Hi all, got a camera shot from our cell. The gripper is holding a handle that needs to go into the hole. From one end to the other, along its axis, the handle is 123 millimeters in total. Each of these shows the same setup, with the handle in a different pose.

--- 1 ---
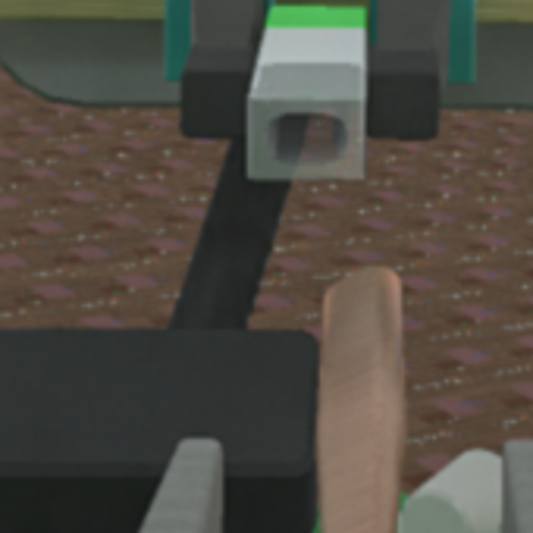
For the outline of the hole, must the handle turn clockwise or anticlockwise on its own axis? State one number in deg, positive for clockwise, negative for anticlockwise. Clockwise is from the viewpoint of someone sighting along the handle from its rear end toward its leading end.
24
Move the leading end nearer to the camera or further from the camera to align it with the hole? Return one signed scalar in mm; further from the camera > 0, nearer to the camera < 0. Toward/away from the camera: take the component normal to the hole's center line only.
-15
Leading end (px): [363, 282]

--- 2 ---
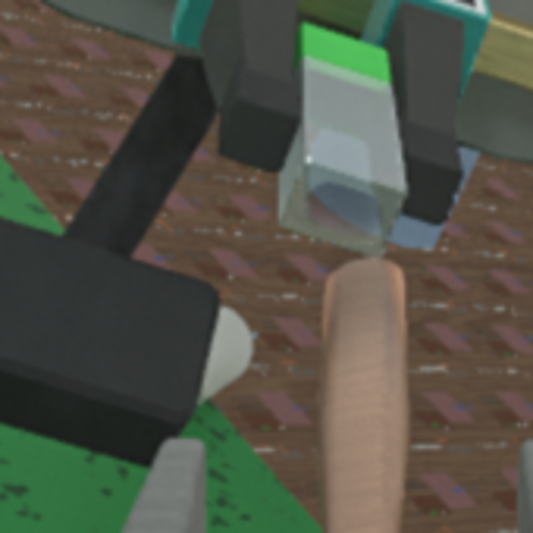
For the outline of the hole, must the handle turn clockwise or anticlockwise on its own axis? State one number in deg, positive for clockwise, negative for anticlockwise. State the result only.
31
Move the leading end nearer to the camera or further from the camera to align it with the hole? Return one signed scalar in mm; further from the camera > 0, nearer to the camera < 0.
4
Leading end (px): [364, 272]

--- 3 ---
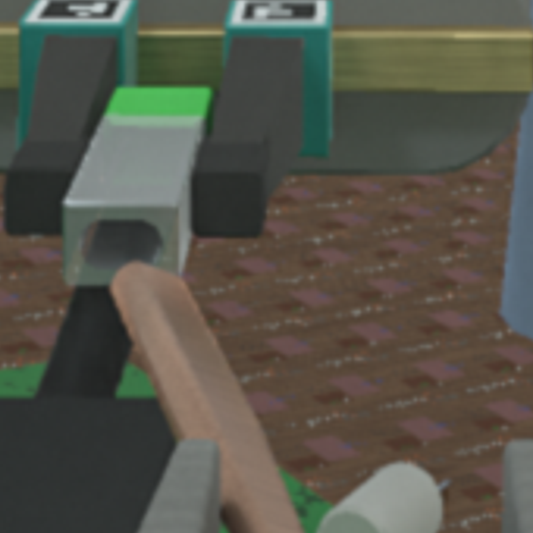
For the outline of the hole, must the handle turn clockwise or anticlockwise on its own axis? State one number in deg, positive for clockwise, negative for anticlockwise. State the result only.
-25
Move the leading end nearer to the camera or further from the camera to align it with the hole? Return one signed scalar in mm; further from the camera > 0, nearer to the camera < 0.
2
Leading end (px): [143, 278]

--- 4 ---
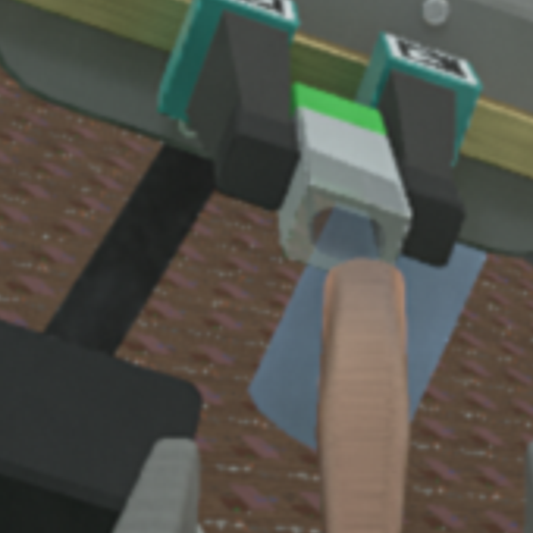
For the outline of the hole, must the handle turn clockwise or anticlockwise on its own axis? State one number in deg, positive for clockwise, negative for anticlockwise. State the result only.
20
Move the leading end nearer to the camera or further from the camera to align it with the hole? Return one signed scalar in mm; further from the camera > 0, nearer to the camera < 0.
2
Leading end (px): [364, 272]

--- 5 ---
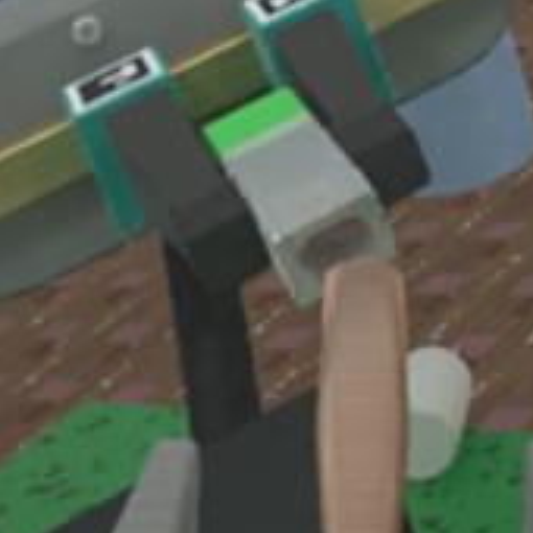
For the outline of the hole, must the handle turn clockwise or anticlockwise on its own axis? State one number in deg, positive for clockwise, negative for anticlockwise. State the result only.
-23
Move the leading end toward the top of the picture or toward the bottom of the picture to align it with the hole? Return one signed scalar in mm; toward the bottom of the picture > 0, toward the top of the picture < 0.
4
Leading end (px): [364, 272]

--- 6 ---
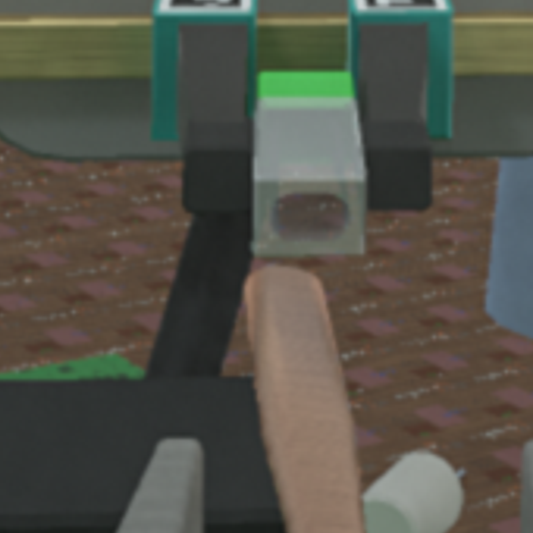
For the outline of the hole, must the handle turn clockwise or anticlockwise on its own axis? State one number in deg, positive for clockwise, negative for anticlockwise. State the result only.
-9
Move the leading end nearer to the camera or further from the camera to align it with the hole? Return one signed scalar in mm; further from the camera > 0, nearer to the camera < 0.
0
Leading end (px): [281, 279]
